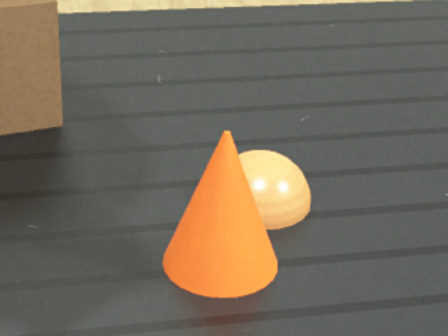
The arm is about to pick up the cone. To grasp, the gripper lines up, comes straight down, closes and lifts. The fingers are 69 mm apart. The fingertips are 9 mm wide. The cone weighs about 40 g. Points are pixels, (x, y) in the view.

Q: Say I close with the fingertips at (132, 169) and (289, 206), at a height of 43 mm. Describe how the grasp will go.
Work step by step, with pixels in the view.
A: Way in: clear.
The fingers overlap it by 9 mm from their tips.
They meet a corner or a slope.
That's too steep for friction to hold.
Answer: It slips out as the fingers close.
